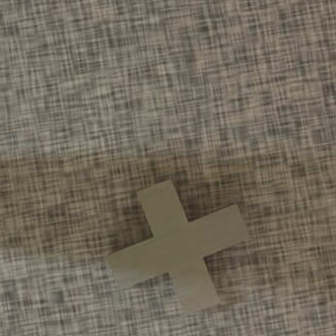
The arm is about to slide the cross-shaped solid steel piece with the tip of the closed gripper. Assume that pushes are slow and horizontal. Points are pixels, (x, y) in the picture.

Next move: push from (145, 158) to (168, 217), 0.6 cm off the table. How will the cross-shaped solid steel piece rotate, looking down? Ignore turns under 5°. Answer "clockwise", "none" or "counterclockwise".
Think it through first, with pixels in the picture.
In the picture, it goes mostly down.
The center of mass is at (178, 245).
The push's line passes through the center of mass.
Pushing down, through the center of mass, slides it with almost no turn.
Answer: none
